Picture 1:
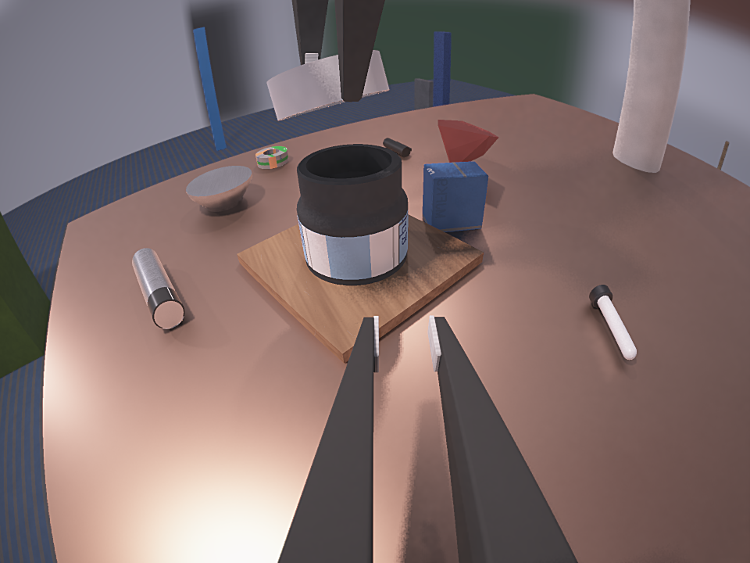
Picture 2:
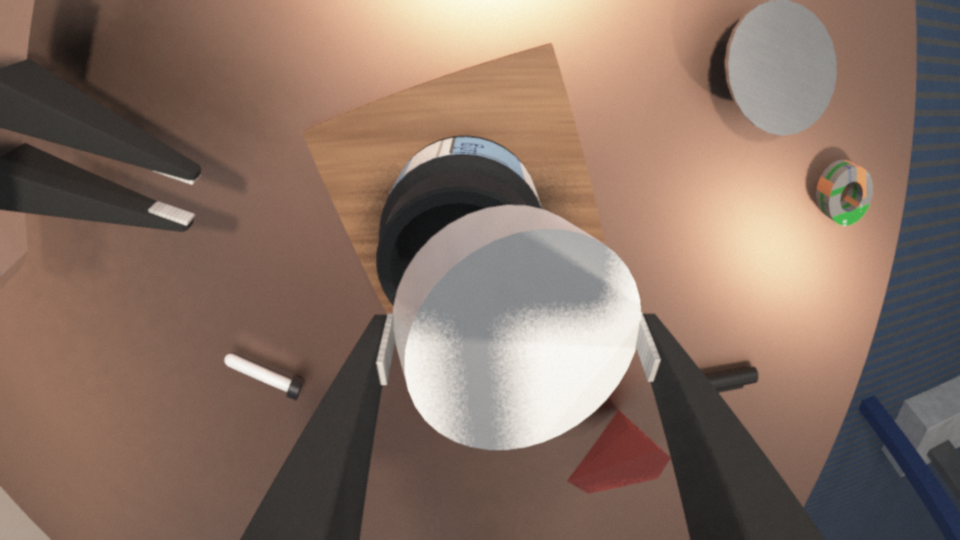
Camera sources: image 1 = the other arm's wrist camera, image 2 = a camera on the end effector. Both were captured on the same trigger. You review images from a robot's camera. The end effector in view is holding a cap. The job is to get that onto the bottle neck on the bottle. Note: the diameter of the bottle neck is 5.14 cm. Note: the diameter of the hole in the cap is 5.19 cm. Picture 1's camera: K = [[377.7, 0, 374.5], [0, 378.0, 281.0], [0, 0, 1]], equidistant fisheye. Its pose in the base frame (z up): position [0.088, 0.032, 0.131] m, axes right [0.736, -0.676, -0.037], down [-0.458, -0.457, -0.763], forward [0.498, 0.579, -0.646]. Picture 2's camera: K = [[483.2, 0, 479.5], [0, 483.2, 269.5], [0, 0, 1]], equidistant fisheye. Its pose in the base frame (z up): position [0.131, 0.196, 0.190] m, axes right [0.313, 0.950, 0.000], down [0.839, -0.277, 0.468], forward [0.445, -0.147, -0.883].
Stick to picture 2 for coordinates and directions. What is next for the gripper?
Swing the cap's tail end 16° left and 6° farther from the camera, pivoting on its leading end. Move the cap 12 mm left and 2 mm farther from the camera. Then slide it straight on.
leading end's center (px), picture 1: (333, 104)
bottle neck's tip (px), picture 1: (348, 160)
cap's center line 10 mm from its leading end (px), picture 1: (328, 85)
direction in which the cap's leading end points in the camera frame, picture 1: [0.24, 0.86, 0.45]
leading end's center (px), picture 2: (503, 313)
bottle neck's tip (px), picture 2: (459, 269)
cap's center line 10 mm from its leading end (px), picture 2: (517, 331)
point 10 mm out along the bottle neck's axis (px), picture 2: (458, 285)
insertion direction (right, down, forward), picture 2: [0.00, -0.47, 0.88]
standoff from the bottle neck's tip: 27 mm
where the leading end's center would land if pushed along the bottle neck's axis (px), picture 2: (499, 264)
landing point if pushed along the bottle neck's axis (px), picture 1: (337, 153)
